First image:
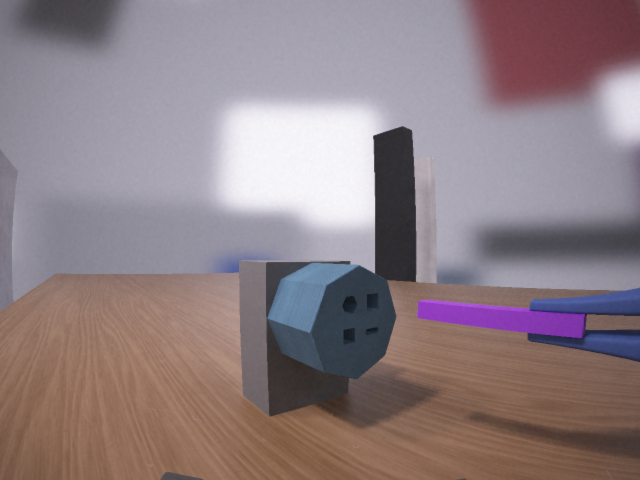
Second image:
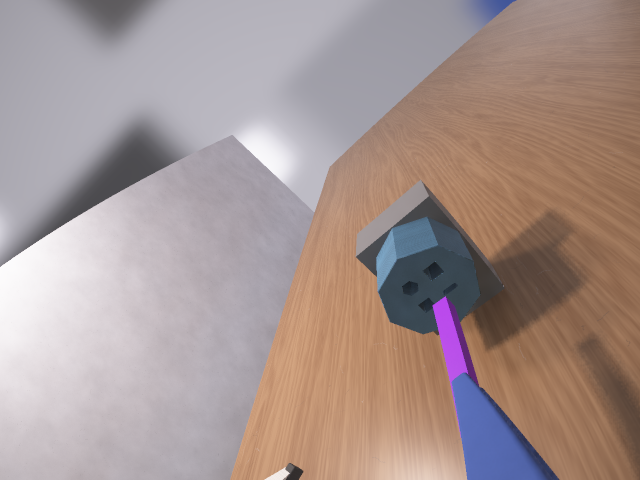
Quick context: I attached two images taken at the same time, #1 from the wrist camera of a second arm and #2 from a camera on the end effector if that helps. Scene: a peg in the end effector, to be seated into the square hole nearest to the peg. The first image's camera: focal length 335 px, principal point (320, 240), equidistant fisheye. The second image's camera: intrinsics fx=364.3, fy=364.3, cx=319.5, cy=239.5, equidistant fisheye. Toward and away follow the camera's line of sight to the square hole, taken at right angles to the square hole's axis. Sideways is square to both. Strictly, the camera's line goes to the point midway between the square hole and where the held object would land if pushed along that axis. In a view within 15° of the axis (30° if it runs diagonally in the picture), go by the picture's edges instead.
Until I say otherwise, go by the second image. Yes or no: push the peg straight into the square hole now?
Yes. It's lined up and straight, so slide it straight in.
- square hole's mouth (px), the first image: (372, 301)
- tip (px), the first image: (422, 308)
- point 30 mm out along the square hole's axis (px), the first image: (417, 308)
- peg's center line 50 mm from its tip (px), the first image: (522, 319)
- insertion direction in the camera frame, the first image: [-0.61, 0.03, 0.79]
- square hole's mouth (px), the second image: (433, 271)
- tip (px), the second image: (443, 305)
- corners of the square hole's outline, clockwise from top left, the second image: (422, 271), (434, 261), (444, 271), (431, 280)
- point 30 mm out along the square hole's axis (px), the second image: (442, 302)
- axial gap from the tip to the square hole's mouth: 32.7 mm
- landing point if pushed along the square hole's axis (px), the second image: (433, 271)
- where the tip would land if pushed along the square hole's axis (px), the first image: (372, 301)
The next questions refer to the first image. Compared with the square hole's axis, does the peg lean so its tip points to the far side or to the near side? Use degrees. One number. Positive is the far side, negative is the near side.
-0.2
